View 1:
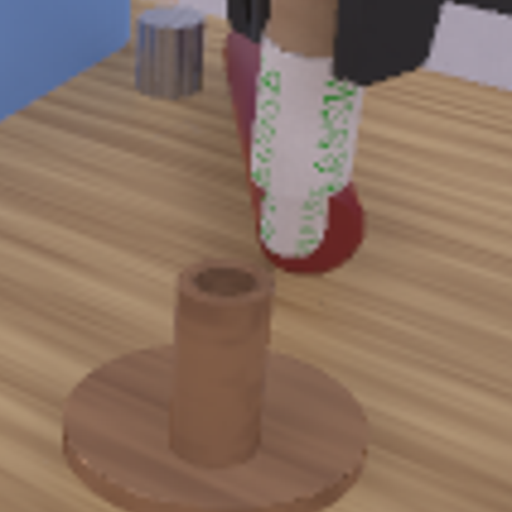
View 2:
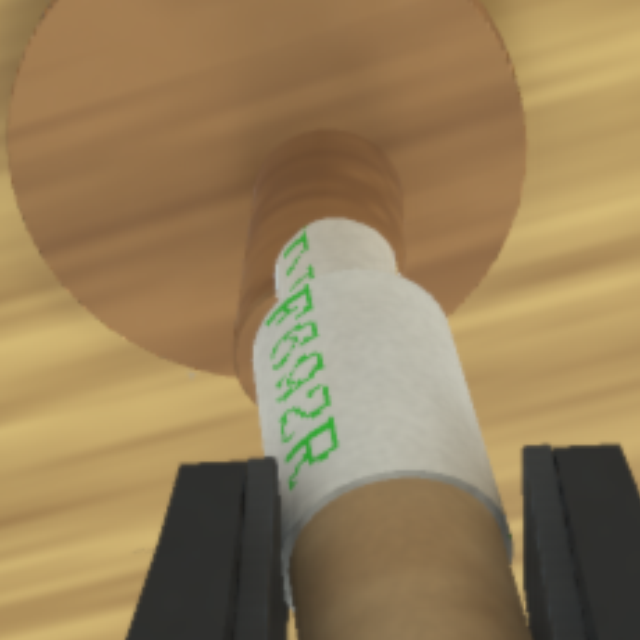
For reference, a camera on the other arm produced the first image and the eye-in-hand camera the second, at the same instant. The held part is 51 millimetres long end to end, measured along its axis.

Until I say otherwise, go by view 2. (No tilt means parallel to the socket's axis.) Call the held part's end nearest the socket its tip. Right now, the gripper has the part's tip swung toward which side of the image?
Left

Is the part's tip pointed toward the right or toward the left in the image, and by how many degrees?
Toward the left, 8°

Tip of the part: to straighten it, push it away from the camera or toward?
Away

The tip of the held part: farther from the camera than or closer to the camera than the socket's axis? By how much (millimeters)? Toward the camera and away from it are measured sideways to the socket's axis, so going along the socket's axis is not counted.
closer, 11.0 mm

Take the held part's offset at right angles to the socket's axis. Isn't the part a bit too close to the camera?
Yes
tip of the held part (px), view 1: [291, 242]
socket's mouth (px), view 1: [225, 278]
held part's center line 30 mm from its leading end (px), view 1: [313, 63]
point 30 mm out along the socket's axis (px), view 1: [239, 87]
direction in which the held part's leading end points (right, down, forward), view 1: [0.05, 0.71, 0.70]
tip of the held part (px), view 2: [332, 259]
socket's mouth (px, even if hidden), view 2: [320, 357]
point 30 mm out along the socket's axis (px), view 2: [309, 590]
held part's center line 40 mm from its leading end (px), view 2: [410, 629]
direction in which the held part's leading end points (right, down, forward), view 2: [-0.11, -0.49, 0.87]
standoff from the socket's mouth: 3.6 mm
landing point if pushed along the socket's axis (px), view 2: [333, 237]
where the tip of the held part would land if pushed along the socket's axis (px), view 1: [288, 263]

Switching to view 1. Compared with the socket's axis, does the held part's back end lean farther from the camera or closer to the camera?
closer

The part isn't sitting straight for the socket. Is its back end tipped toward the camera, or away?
Toward

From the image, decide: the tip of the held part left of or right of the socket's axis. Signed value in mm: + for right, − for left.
+9.2

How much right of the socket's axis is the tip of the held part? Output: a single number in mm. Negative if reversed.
+9.2
